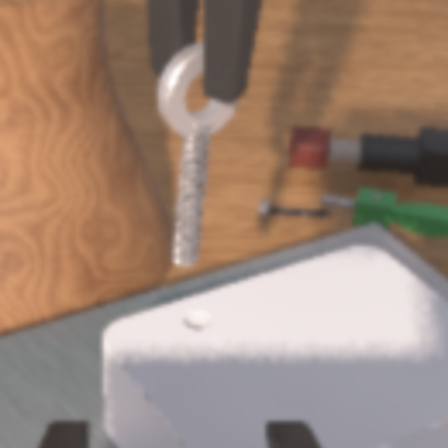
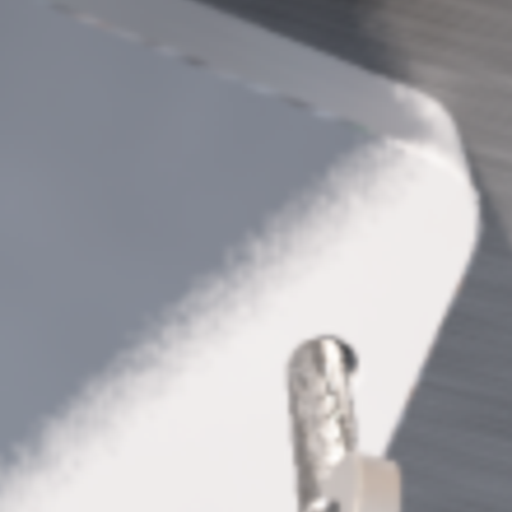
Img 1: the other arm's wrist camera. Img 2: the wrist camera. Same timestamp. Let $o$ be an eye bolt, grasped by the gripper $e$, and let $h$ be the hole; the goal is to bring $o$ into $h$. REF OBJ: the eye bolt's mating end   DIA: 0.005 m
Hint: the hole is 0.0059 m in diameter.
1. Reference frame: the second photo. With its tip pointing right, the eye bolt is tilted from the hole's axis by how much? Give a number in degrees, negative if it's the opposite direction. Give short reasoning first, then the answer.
Tip at (316, 365)
20 mm back along its center line: (329, 478)
If it were straight, that would be at (318, 453)
The difference has a component of 9.6 px right
At about 13.85 px/mm, that's 9.6 / 13.85 = 0.7 mm
Its tail end leans asin(0.7 / 20) = 2° that way, so its tip points left
So: -2
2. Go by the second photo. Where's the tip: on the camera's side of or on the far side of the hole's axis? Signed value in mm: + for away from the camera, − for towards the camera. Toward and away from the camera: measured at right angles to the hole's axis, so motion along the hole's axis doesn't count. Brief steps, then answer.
The second photo: tip at (316, 365), hole at (326, 369)
The first photo: tip at (185, 260), hole at (197, 320)
Let g be the gap along the axis, d the offset away from the second photo's camera, and s the offset to the right in the second photo
s ≈ -0.8 mm
In the second photo it looks -0.4 mm out along the axis: 0.32 g + 0.95 d + 0.01 s = -0.4
In the first photo it looks 11.6 mm out along the axis: 0.78 g + 0.52 d + 0.34 s = 11.6
Solving: g = 20.0 mm, d = -7.1 mm
So: -7.1
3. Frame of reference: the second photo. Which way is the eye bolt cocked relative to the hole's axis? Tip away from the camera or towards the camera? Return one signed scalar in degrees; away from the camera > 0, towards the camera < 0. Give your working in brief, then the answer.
If it were straight, the eye bolt would be seen about 19° from end-on
It's seen about 24° from end-on
Its tail end leans 24 - 19 = 5° away from the camera, so its tip points towards the camera
So: -5
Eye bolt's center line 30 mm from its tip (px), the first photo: (199, 109)
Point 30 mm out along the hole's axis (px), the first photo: (206, 198)
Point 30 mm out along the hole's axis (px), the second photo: (330, 494)
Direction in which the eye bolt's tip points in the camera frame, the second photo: [-0.04, -0.48, 0.87]
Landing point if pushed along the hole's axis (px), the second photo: (314, 293)
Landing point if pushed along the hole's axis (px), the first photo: (180, 338)
